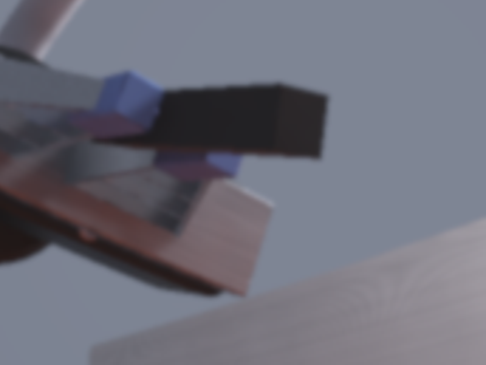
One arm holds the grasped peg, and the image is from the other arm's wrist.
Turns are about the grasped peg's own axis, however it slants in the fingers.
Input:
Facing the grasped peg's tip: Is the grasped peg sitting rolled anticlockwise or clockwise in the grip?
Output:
Anticlockwise

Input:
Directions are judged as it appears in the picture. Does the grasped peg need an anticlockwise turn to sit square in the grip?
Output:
No

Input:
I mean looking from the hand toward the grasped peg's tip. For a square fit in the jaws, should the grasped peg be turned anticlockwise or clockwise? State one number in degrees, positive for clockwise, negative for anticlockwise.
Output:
-17
